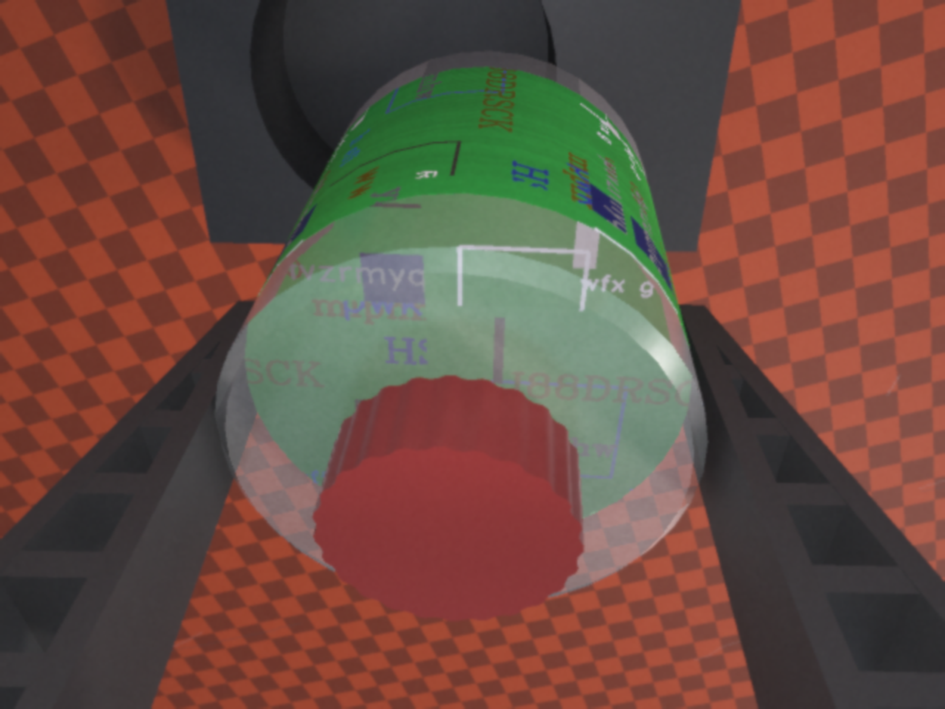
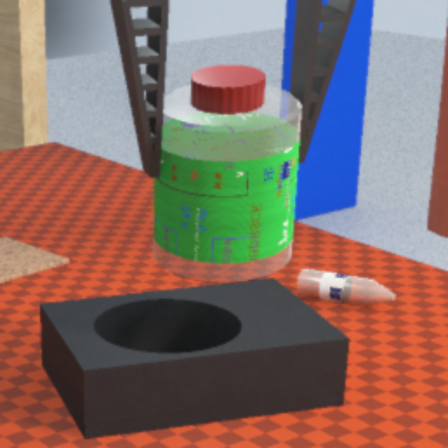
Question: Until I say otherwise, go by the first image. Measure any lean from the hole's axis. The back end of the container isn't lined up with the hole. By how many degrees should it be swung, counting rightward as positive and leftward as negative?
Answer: +3°
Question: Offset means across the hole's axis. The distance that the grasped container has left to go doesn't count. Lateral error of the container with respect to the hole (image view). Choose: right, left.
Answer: Right
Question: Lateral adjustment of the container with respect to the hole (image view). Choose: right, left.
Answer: Left
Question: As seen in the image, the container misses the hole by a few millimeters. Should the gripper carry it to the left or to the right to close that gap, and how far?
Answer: To the left, 20.8 mm
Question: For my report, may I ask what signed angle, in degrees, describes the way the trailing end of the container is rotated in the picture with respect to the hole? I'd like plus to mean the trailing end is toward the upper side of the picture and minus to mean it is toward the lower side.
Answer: -7°
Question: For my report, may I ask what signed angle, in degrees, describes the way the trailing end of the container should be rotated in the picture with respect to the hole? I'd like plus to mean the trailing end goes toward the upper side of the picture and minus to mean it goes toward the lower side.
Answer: +7°
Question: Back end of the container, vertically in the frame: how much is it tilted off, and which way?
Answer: 7°, down
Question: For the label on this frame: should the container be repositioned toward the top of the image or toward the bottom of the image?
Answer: Top
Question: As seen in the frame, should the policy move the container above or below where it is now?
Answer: Above
